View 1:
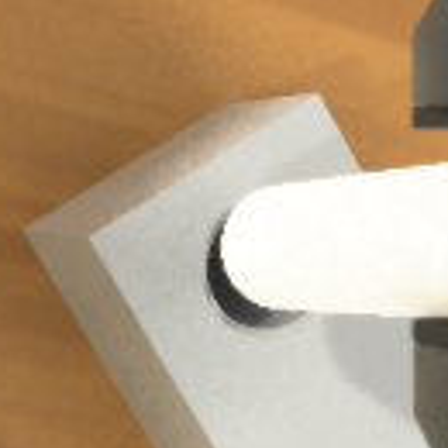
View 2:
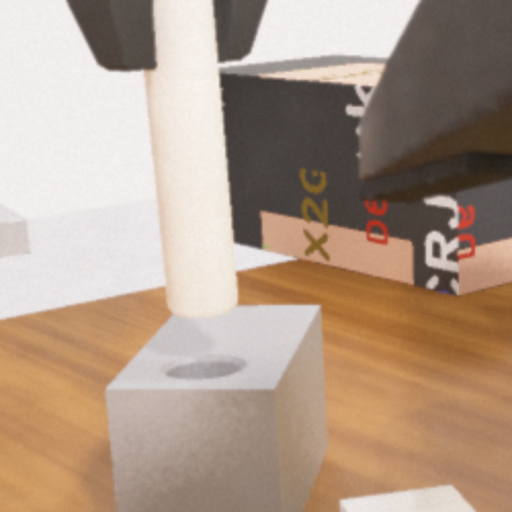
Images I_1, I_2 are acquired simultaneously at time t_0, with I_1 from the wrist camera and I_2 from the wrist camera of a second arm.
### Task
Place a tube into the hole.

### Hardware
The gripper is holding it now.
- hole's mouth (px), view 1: (270, 266)
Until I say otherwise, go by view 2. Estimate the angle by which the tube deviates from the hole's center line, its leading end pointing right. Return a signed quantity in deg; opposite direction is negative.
1.2
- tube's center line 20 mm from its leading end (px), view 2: (191, 186)
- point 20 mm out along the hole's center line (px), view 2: (194, 248)
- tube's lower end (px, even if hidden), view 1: (277, 247)
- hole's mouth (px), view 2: (203, 366)
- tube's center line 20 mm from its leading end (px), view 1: (357, 244)
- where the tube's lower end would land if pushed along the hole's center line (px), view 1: (238, 243)
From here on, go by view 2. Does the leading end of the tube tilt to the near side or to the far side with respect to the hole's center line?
far side
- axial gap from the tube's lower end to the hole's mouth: 11 mm
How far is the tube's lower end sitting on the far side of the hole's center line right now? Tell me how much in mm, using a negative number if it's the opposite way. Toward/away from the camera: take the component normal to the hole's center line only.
-4
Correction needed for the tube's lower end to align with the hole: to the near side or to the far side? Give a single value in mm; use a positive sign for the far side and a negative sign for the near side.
4
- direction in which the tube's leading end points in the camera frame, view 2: [0.05, 0.94, 0.34]
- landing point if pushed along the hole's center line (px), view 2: (208, 373)
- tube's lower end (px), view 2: (203, 308)
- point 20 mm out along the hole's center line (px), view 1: (346, 276)
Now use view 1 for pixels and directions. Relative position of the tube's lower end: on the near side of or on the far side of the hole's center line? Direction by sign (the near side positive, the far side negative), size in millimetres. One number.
4
